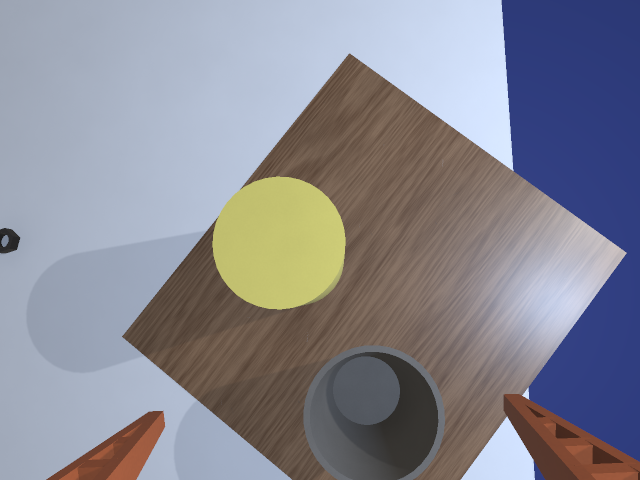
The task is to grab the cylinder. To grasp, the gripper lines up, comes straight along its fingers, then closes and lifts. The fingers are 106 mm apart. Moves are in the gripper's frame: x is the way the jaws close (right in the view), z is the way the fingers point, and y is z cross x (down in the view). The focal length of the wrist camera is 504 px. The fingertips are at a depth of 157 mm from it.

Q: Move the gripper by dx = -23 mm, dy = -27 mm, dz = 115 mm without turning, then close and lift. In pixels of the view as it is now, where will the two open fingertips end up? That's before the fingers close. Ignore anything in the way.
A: (187, 265) and (385, 254)

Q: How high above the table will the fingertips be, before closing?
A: 94 mm

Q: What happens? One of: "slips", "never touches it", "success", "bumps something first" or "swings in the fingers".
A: success
